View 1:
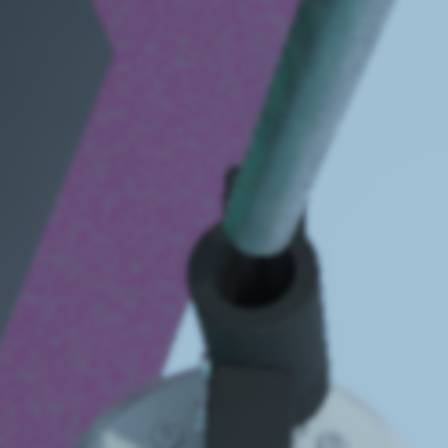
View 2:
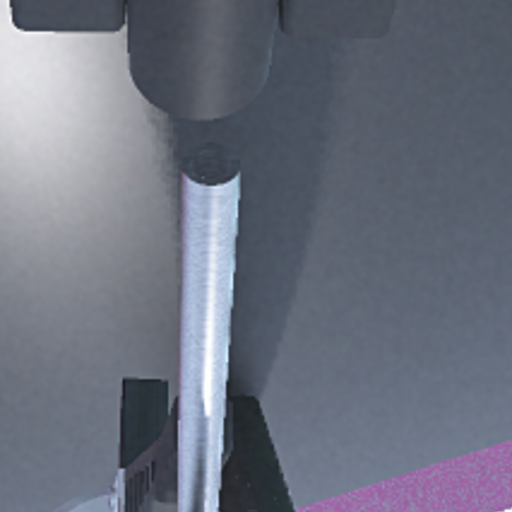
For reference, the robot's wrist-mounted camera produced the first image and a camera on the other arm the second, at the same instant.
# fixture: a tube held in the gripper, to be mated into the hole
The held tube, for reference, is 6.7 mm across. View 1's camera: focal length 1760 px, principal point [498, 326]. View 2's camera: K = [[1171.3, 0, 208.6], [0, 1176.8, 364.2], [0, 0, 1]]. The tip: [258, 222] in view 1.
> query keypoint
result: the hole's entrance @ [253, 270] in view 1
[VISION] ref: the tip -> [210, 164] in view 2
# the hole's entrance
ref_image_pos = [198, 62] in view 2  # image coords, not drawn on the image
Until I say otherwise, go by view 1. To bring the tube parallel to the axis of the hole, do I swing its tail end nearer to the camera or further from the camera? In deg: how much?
3° further

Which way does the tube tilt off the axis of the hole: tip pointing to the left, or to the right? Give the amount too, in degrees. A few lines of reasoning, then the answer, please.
Tip at [258, 222]
30 mm back along its center line: [317, 73]
If it were straight, that would be at [231, 62]
The difference has a component of 83.1 px to the right
At about 12.63 px/mm, that's 83.1 / 12.63 = 6.6 mm
Its tail end leans asin(6.6 / 30) = 13° that way, so its tip points to the left
So: 13° left

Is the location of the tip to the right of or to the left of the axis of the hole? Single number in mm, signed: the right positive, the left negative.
1.4
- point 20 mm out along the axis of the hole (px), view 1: [237, 184]
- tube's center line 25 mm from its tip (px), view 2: [205, 305]
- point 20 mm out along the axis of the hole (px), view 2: [193, 171]
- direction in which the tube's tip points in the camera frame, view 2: [0.03, -0.58, -0.81]
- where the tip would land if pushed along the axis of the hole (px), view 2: [217, 78]
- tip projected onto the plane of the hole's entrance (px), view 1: [269, 286]
